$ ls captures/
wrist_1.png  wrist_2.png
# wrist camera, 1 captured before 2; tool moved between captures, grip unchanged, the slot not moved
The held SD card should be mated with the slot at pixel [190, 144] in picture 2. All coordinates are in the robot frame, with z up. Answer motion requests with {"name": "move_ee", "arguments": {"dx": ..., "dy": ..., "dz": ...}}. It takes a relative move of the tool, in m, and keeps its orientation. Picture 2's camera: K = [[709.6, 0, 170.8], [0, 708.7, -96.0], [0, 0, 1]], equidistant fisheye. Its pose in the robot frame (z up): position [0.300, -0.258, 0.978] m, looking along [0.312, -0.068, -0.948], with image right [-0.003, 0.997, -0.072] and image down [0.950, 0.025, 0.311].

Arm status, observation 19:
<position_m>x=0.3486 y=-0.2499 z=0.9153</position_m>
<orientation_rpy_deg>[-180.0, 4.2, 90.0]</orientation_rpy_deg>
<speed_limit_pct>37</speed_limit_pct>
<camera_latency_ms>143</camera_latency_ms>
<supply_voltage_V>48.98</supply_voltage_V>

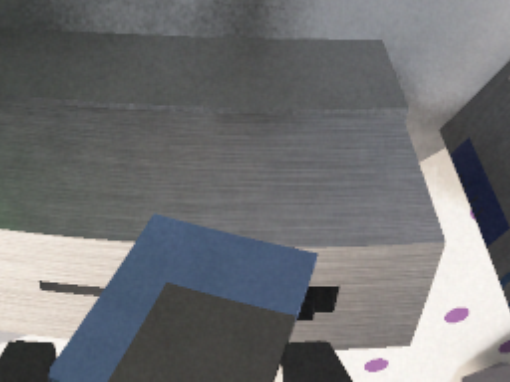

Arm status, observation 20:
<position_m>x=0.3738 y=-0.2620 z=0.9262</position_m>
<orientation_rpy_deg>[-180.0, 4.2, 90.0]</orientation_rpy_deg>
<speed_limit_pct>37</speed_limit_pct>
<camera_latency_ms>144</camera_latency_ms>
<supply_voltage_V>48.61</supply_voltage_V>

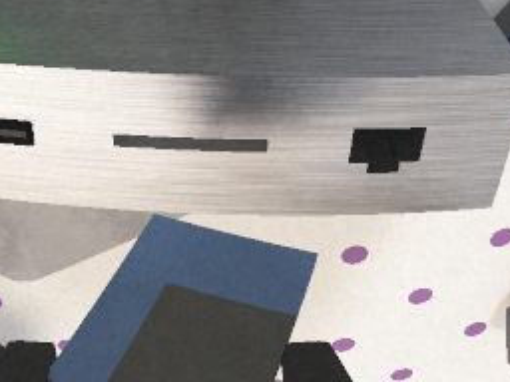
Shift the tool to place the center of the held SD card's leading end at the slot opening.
{"name": "move_ee", "arguments": {"dx": -0.0033, "dy": -0.0071, "dz": -0.0177}}
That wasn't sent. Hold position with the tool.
{"name": "move_ee", "arguments": {"dx": 0.0000, "dy": 0.0000, "dz": 0.0000}}
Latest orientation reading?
[-180.0, 4.2, 90.0]
